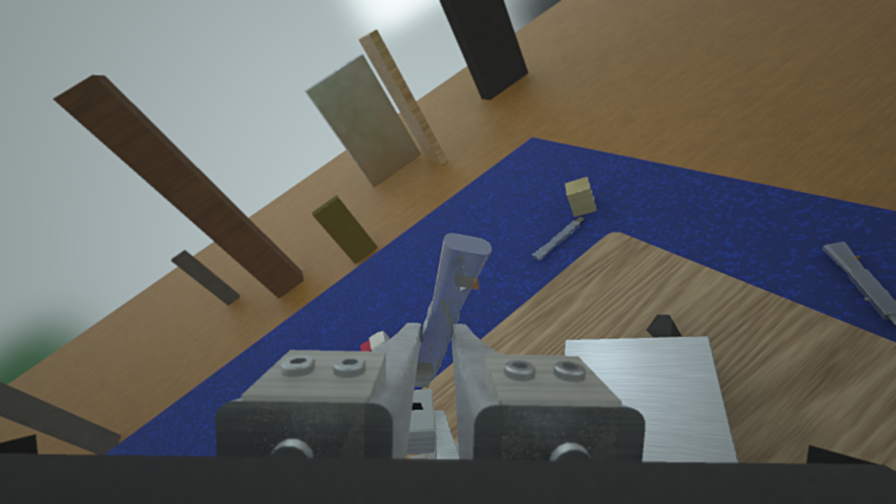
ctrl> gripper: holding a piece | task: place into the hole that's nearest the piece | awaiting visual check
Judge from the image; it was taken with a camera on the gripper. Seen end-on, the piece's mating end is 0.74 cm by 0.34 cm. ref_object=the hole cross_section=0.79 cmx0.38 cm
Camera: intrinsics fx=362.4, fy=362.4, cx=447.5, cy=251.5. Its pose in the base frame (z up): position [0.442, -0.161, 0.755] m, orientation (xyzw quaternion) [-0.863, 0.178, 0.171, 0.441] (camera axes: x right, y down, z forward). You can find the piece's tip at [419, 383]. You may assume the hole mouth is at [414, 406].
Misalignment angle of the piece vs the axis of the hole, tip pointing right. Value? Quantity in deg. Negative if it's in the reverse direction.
-9.3
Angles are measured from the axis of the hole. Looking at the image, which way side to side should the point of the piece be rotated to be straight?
Right
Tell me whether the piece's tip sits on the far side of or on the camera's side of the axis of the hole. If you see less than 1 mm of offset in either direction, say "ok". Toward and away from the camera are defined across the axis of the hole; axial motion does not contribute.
ok
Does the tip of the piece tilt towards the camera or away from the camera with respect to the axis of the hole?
Away
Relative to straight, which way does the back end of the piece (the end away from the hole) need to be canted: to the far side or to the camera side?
Far side
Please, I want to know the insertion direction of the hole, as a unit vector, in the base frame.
[-0.52, -0.05, -0.86]
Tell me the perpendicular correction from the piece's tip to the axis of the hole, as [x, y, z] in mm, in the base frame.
[-1.6, 0.7, 0.9]
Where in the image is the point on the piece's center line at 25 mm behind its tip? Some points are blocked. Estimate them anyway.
[431, 348]
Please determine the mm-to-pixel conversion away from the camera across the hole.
2.0
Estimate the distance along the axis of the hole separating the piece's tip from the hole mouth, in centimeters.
1.52
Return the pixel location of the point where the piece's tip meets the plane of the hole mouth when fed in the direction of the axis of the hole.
[418, 407]
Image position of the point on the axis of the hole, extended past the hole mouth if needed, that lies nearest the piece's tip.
[414, 382]
